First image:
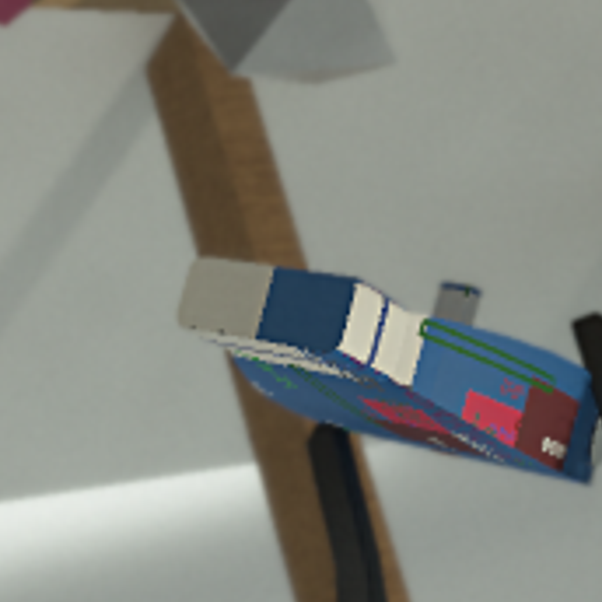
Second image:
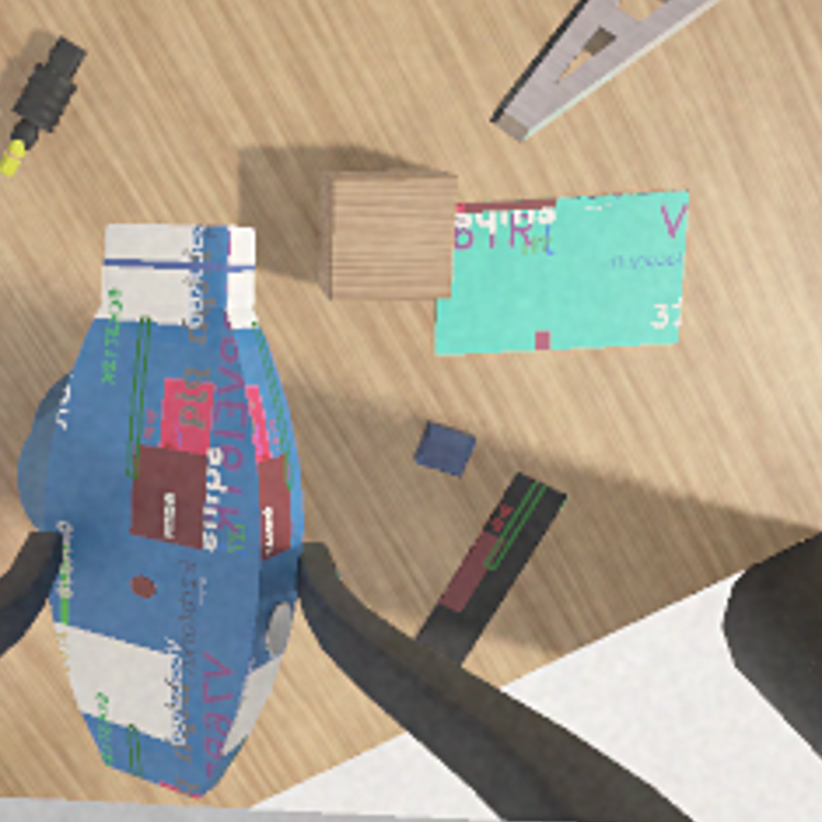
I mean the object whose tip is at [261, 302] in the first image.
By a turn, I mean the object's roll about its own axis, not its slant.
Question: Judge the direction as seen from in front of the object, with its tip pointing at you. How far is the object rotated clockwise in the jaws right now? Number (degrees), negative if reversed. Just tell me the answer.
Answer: +32.0

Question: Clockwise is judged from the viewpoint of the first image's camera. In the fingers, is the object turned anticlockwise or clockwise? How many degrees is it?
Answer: clockwise, 32.0 deg

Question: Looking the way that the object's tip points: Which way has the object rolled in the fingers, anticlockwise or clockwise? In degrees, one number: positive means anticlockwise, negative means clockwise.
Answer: +32.0
